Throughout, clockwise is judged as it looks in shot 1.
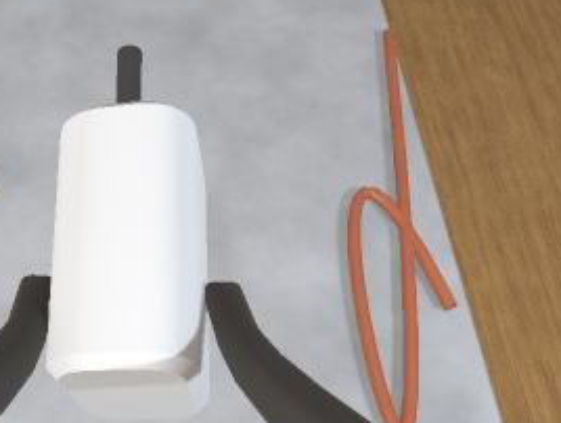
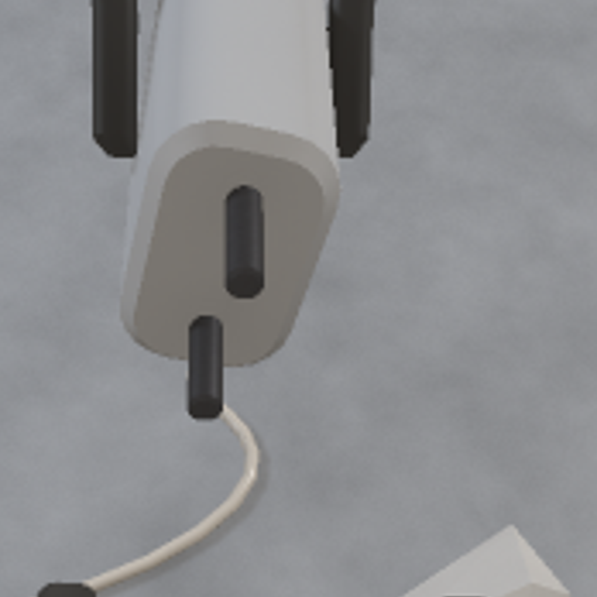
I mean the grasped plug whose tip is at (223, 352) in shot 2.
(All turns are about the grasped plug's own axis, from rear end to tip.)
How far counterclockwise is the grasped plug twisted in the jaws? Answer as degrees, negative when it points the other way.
13

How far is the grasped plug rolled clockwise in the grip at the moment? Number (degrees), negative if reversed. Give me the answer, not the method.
-13
